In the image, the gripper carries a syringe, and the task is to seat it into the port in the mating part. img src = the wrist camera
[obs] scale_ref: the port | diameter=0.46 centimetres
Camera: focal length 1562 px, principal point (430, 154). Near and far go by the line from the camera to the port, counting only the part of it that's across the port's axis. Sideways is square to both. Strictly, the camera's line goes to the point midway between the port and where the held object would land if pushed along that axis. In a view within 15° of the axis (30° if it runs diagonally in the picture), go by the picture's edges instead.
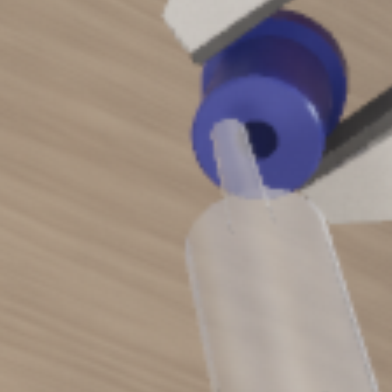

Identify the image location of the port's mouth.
(256, 140)
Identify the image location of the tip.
(228, 132)
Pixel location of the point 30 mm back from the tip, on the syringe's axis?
(280, 336)
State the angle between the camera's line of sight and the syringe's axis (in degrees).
37 degrees
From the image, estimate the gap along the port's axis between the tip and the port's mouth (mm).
8 mm
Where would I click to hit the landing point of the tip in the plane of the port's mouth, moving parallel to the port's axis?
(238, 107)
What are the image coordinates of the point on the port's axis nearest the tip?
(248, 167)
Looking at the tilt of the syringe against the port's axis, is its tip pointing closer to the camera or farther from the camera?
closer
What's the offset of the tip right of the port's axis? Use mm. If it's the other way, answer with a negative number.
-3
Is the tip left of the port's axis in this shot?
yes
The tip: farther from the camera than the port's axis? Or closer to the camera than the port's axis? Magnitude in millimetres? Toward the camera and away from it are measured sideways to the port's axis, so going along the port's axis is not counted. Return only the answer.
closer, 3 mm
